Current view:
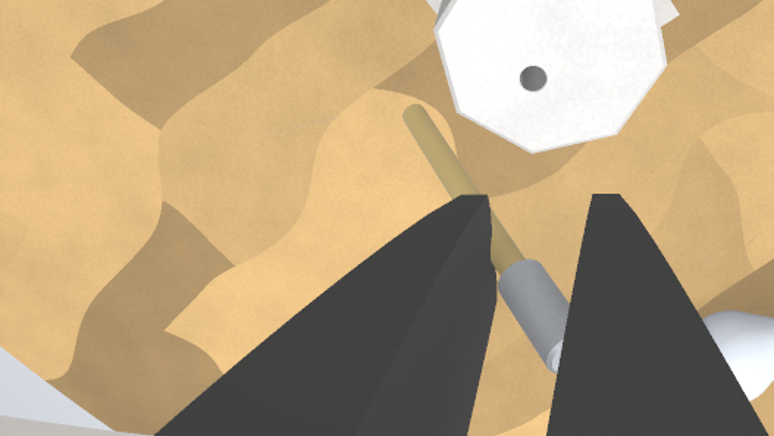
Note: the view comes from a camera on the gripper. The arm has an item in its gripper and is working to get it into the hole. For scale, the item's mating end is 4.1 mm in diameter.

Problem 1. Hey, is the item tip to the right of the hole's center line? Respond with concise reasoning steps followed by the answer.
Leading end at [413, 113], hole at [533, 78]
Gap along the axis ≈ 7.7 mm
Pushed straight in, it lands at [417, 97]
Its miss has a component of 113.0 px left
Scale that way ≈ 5.67 px/mm
Offset = 113.0 / 5.67 = 19.9 mm
Final answer: No

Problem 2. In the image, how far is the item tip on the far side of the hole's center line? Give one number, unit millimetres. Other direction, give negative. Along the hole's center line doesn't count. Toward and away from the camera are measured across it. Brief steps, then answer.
Leading end at [413, 113], hole at [533, 78]
Gap along the axis ≈ 7.7 mm
Pushed straight in, it lands at [417, 97]
Its miss has a component of 28.6 px to the far side
Scale that way ≈ 5.33 px/mm
Offset = 28.6 / 5.33 = 5.4 mm
Final answer: 5.4

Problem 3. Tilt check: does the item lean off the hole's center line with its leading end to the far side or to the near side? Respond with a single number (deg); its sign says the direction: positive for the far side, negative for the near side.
-8

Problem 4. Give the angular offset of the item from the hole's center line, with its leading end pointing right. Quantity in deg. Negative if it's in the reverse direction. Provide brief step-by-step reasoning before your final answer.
Leading end at [413, 113]
50 mm back along its center line: [541, 309]
If it were straight, that would be at [373, 278]
The difference has a component of 169.8 px right
At about 8.24 px/mm, that's 169.8 / 8.24 = 20.6 mm
Its rear end leans asin(20.6 / 50) = 24° that way, so its leading end points left
Final answer: -24

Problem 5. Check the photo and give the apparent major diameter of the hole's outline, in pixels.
27 px

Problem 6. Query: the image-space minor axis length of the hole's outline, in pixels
25 px
